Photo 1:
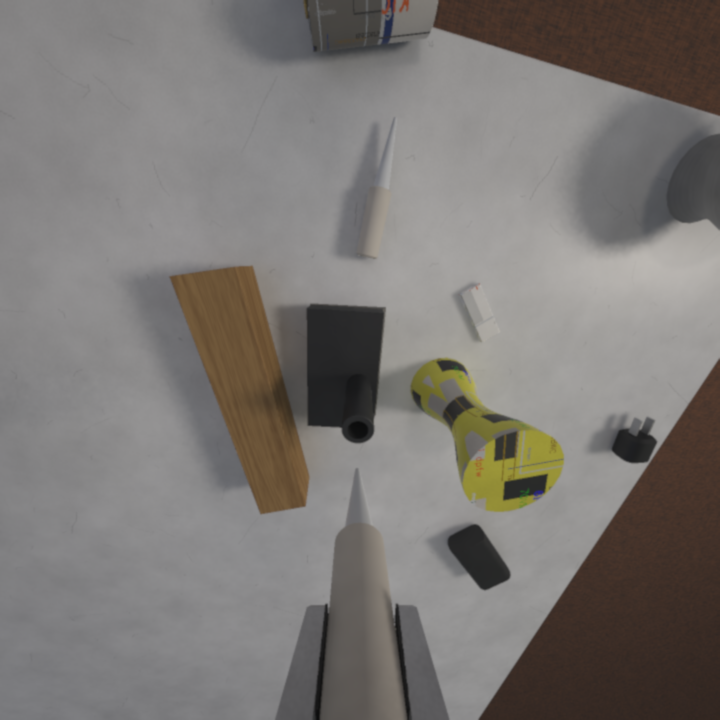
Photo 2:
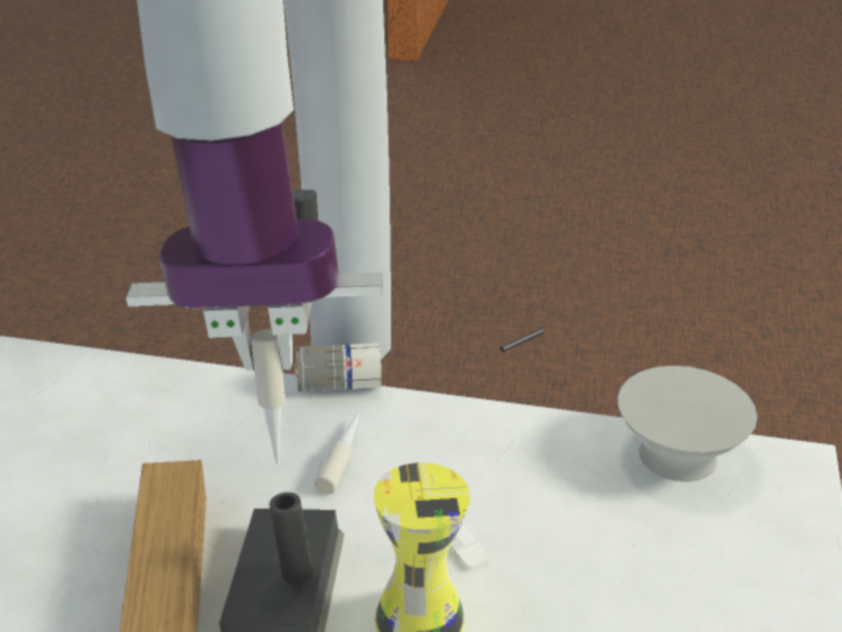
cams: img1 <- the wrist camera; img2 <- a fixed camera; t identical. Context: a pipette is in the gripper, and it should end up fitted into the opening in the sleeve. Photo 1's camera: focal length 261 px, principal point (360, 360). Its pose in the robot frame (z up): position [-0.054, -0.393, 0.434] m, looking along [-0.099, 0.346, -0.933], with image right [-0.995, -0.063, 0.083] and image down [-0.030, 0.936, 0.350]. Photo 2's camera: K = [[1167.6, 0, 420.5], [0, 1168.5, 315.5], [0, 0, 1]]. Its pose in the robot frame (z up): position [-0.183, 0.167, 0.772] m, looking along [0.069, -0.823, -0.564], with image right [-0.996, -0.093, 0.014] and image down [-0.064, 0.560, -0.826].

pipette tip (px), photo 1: (357, 469)
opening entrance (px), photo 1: (357, 430)
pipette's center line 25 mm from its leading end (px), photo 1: (358, 512)
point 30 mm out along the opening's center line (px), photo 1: (357, 471)
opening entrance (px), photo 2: (284, 502)
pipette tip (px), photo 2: (277, 462)
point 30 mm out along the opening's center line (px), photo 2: (277, 461)
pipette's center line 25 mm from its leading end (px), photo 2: (273, 422)
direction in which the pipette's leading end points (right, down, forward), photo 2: [0.04, 0.92, 0.40]
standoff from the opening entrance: 29.2 mm
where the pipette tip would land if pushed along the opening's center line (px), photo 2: (284, 502)
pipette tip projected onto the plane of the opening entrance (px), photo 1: (357, 430)

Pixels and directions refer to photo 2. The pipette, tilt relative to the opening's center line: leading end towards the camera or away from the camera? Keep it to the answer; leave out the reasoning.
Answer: towards

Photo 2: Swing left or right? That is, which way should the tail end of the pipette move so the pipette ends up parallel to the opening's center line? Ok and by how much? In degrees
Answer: 4° left

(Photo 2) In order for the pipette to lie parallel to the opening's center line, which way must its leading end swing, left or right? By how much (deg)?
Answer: 4° right
